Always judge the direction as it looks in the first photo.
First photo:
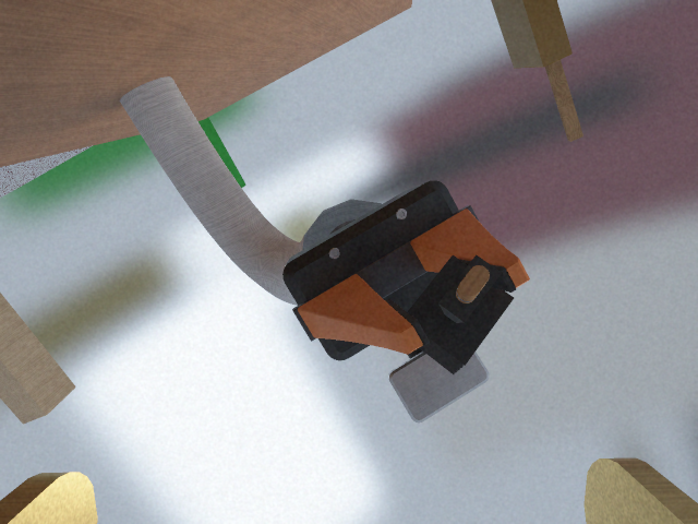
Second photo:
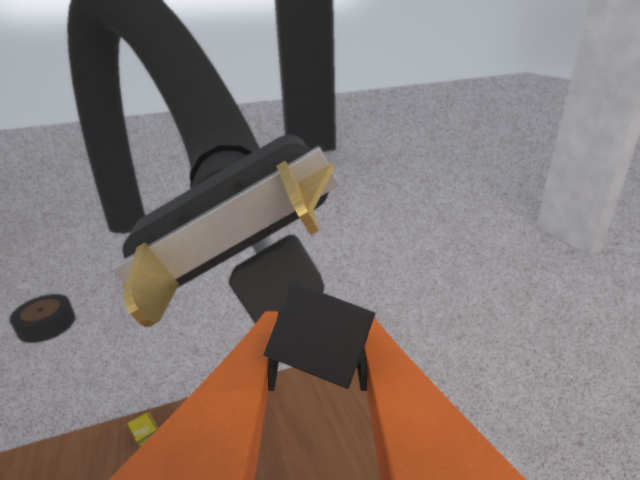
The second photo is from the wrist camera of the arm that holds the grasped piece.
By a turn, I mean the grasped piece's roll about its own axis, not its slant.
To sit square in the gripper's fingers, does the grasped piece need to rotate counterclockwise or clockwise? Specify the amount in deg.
Clockwise, 21 deg
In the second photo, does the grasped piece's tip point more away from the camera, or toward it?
Away
